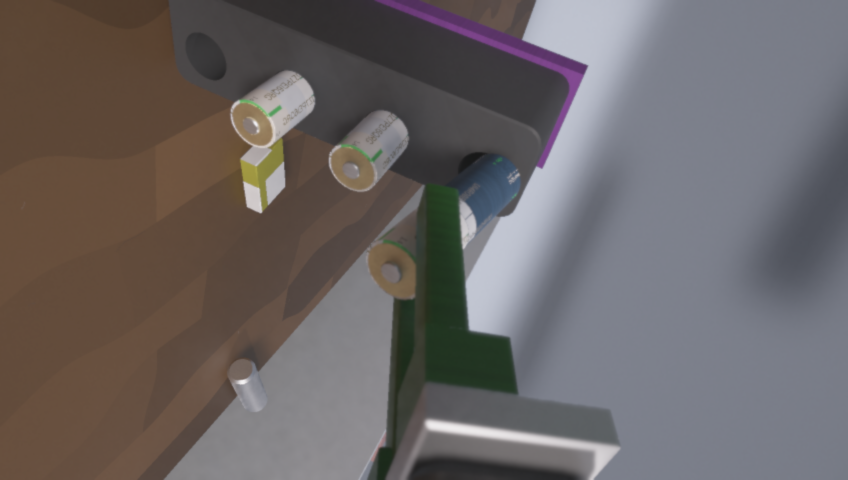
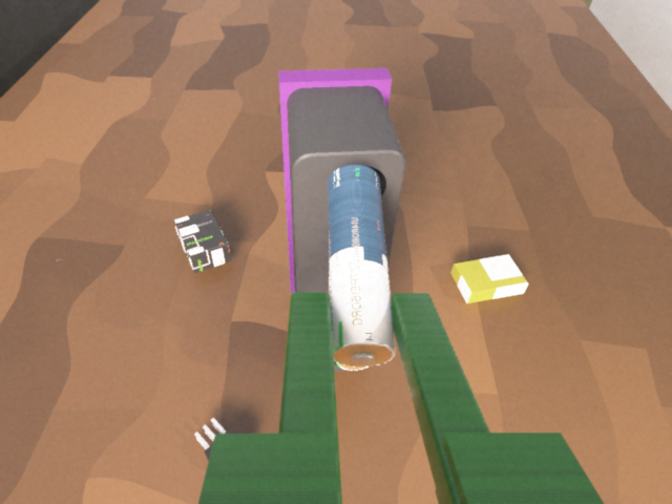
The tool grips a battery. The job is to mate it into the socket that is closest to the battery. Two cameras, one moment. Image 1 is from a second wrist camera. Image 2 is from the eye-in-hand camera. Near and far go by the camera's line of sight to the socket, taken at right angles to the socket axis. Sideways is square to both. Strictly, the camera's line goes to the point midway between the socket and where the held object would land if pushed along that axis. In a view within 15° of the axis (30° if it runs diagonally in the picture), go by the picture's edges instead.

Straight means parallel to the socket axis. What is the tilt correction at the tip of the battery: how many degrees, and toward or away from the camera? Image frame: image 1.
3° toward the camera

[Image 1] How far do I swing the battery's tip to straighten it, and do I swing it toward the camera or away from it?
3°, toward the camera

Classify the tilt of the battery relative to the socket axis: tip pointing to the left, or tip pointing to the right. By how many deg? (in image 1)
Right, 10 degrees

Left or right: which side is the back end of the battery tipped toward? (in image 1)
Left

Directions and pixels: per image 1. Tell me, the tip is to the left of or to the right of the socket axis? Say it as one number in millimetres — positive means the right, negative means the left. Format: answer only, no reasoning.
5

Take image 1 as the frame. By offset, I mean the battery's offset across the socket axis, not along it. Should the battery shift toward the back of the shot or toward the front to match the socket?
Toward the back

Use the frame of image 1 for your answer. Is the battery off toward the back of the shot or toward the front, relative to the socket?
Toward the front
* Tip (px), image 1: (496, 178)
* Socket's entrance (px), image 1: (482, 175)
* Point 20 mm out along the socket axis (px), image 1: (464, 206)
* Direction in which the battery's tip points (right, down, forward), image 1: [0.51, -0.46, 0.73]
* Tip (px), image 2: (353, 181)
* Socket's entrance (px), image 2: (361, 187)
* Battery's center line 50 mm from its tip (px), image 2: (360, 308)
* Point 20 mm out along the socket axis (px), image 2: (369, 224)
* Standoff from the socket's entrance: 3 mm
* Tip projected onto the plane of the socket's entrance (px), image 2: (352, 176)
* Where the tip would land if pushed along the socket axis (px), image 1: (499, 173)

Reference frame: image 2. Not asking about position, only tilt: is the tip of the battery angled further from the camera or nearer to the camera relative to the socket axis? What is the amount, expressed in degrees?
Nearer, 8 degrees

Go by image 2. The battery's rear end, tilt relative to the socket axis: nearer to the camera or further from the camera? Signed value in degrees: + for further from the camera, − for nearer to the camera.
8
